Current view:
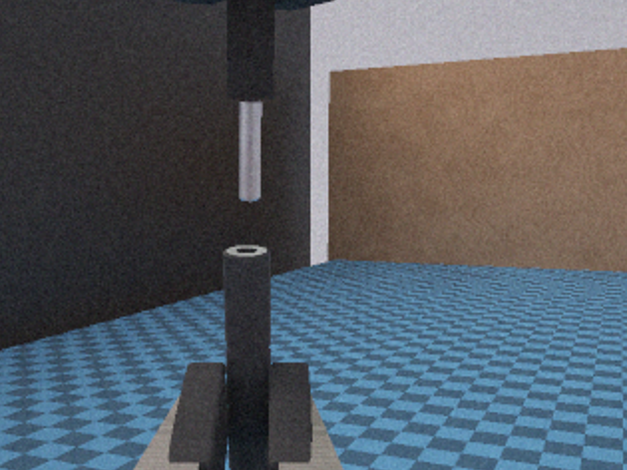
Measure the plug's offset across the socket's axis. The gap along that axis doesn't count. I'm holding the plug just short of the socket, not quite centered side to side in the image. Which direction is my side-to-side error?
Rightward.
